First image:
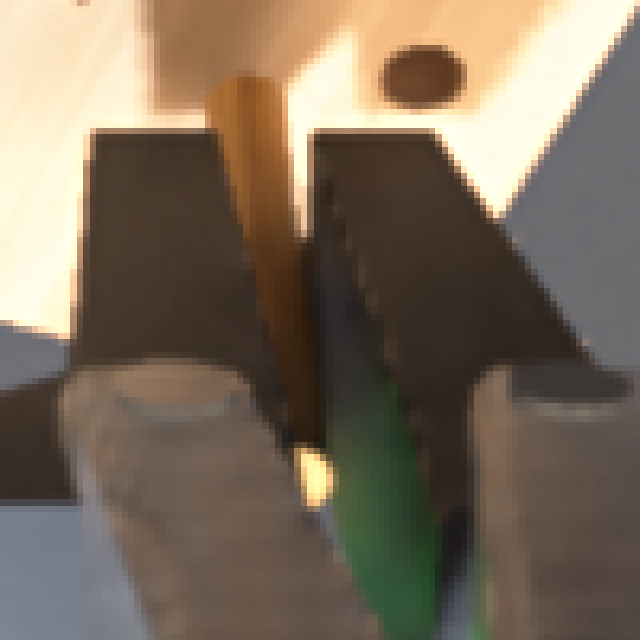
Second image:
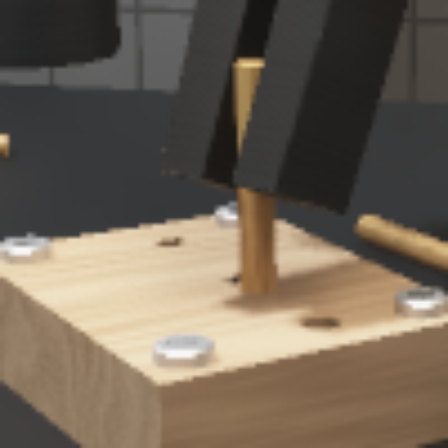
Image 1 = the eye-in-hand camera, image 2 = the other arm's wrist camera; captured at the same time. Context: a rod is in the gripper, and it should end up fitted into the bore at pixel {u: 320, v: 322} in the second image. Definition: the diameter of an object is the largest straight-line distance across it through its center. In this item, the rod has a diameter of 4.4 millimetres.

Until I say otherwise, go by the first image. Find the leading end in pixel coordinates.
(246, 106)
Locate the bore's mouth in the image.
(421, 80)
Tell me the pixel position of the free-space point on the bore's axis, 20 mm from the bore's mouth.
(466, 336)
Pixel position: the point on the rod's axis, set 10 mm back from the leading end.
(258, 231)
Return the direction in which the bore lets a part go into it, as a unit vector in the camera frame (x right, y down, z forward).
[0.00, -0.64, 0.77]
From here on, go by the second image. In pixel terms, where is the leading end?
(258, 288)
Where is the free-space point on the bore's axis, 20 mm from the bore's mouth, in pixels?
(319, 157)
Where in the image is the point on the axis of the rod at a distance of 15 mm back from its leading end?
(256, 167)
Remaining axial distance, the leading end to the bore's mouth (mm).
2.4 mm
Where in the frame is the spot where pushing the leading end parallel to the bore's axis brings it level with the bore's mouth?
(259, 307)
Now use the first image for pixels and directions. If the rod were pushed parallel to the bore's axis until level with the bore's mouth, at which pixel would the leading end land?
(243, 78)
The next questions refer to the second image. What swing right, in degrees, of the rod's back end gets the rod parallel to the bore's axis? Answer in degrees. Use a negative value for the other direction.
0
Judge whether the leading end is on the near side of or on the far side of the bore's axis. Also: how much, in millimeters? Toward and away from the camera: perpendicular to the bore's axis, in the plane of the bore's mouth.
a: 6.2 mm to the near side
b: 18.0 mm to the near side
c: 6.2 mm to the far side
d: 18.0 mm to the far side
c
